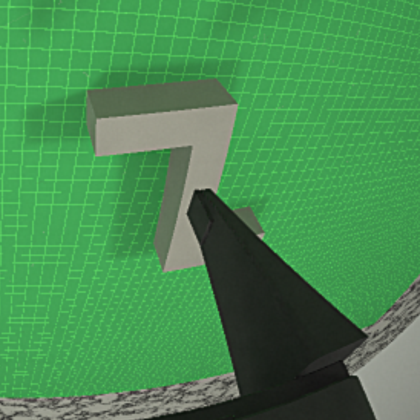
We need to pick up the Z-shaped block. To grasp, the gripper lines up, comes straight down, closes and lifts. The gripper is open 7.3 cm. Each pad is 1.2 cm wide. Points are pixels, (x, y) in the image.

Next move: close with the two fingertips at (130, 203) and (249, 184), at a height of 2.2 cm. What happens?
It's held firmly, and lifts cleanly.
